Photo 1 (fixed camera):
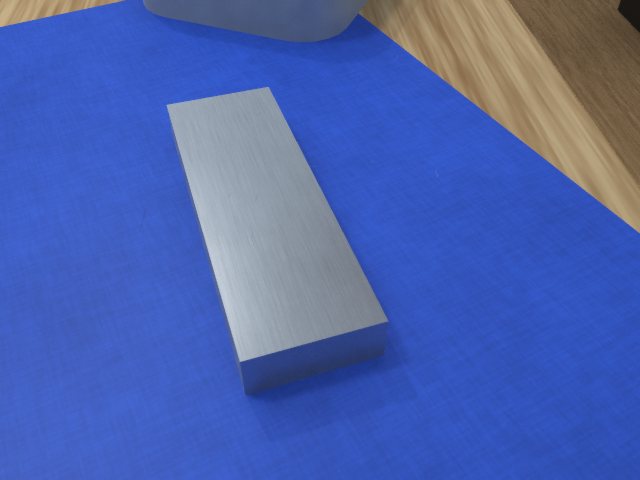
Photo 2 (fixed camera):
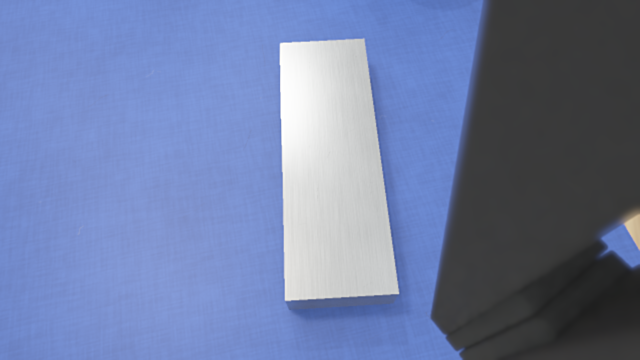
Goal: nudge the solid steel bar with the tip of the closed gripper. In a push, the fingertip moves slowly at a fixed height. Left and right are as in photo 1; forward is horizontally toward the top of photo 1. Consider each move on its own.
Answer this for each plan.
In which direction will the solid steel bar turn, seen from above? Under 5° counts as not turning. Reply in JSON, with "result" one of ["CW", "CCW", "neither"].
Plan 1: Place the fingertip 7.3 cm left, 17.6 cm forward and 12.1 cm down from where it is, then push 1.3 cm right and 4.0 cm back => {"result": "neither"}
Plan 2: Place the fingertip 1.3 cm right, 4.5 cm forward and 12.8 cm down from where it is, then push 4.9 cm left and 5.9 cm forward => {"result": "neither"}
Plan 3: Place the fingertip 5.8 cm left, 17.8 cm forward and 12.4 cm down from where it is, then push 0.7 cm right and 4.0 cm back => {"result": "neither"}
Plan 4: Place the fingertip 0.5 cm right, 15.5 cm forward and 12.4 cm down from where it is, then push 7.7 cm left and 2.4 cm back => {"result": "CCW"}
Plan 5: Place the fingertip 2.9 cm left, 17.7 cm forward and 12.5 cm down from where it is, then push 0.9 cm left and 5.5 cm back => {"result": "CCW"}
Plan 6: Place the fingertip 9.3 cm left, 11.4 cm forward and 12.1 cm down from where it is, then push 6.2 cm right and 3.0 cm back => {"result": "CW"}
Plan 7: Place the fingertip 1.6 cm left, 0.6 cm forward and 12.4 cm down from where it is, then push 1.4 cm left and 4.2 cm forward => {"result": "neither"}
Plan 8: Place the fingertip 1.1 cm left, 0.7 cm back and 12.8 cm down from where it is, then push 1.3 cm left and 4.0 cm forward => {"result": "neither"}
